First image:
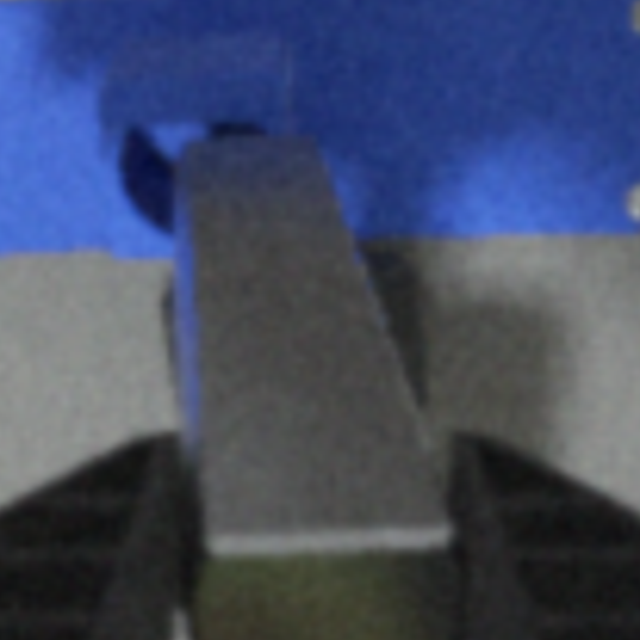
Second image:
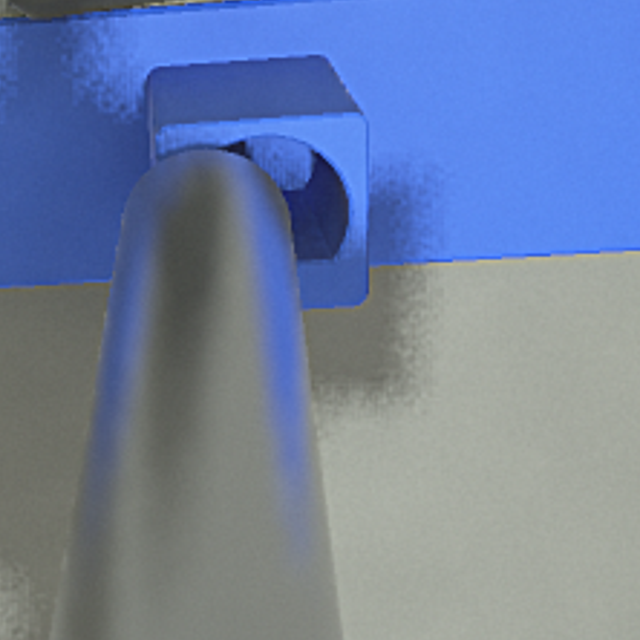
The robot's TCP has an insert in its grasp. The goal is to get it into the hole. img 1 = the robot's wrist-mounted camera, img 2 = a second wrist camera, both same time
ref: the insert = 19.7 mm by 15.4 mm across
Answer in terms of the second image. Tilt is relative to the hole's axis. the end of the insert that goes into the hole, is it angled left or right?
right

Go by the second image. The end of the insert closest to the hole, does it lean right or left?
It leans right.

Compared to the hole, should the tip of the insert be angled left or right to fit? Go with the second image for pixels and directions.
Left.

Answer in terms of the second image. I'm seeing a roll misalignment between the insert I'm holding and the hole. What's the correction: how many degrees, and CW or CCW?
2° CCW

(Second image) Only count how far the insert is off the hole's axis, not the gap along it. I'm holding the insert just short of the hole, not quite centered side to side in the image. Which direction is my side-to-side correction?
Rightward.

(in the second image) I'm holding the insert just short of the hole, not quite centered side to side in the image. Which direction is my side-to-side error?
Leftward.
